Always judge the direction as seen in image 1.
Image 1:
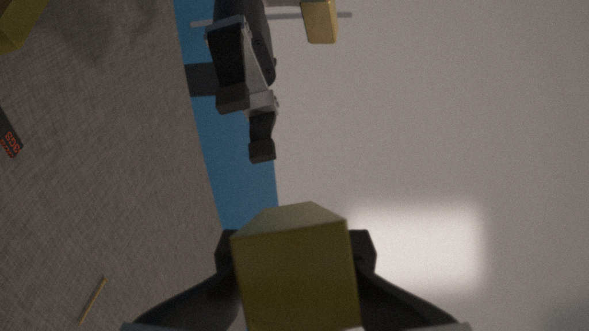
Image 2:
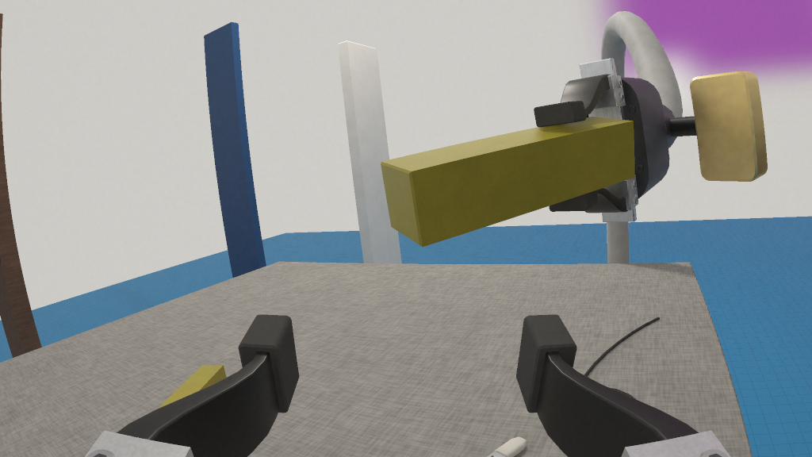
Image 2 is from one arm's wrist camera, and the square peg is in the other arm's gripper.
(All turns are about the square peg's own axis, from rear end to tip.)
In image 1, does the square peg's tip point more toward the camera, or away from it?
away

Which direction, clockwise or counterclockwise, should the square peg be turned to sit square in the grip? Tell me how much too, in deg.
9 deg clockwise
